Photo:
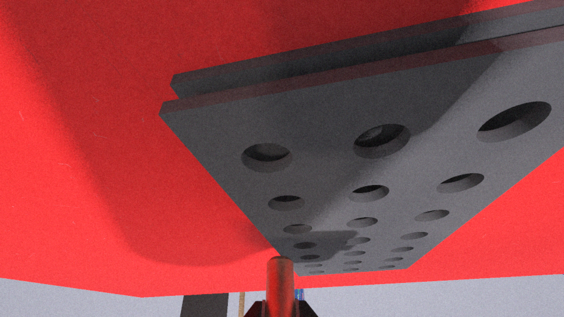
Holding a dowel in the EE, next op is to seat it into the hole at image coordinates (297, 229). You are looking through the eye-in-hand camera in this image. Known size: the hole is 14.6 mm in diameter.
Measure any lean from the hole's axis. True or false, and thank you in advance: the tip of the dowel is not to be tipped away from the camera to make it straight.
True
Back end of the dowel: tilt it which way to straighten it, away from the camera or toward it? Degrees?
Away from the camera, 6.4°
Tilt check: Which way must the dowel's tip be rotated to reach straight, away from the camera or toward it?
The tip must be rotated 6.4° toward the camera.
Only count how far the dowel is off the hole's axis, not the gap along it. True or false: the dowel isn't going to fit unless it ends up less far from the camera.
True
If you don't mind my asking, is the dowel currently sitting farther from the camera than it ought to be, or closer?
farther
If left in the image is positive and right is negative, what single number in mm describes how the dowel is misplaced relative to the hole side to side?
+9 mm
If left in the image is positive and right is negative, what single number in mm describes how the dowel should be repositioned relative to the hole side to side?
-9 mm
